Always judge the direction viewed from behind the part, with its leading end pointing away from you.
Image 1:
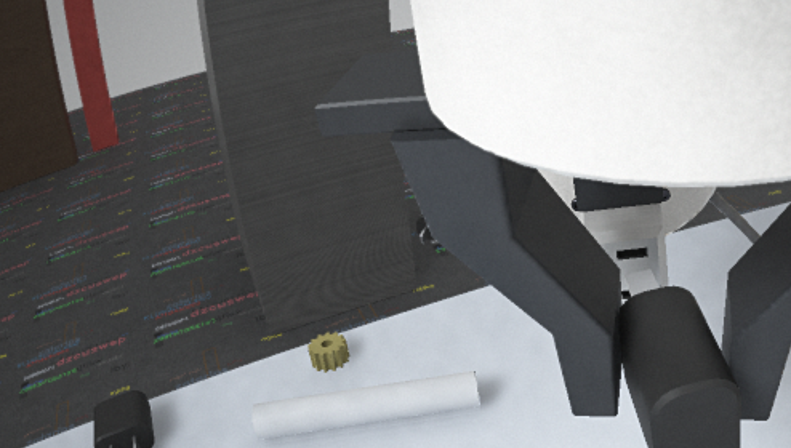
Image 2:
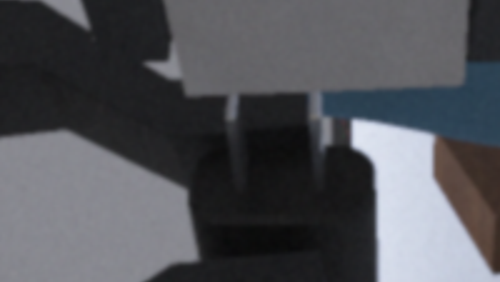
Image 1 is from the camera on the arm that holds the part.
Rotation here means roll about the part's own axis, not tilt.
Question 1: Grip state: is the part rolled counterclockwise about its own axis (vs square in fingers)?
yes
